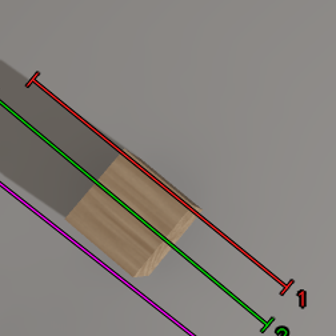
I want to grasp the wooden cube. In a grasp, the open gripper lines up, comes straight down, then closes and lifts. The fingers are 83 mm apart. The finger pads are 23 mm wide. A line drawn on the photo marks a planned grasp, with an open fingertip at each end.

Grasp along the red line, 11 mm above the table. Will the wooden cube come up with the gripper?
Yes
